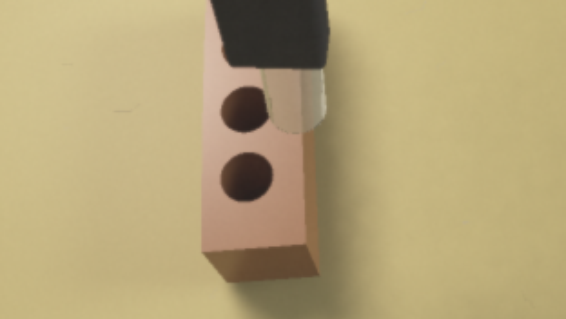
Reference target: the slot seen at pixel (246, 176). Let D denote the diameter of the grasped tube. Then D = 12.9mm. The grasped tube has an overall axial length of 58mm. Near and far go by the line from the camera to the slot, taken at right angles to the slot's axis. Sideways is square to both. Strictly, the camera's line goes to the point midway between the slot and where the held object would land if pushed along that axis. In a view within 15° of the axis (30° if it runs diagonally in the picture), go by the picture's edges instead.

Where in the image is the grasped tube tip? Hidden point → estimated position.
(297, 111)

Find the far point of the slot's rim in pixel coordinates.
(237, 154)

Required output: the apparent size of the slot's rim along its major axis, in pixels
54 px

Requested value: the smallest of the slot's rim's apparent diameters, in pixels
49 px

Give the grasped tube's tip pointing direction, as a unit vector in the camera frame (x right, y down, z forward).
[0.00, 0.35, 0.94]

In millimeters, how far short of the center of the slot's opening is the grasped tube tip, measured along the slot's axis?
40.8 mm

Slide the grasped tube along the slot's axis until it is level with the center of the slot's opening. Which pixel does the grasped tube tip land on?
(318, 179)

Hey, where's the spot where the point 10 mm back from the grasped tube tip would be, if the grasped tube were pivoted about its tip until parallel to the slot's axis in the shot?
(290, 90)

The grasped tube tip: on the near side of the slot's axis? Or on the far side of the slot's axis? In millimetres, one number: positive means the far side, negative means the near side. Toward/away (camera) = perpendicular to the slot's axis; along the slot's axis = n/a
-8.8

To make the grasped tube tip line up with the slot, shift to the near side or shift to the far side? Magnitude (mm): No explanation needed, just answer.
Far side, 8.8 mm

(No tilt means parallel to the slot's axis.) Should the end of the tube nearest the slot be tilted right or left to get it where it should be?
right

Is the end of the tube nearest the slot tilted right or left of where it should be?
left

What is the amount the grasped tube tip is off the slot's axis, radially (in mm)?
19.6 mm
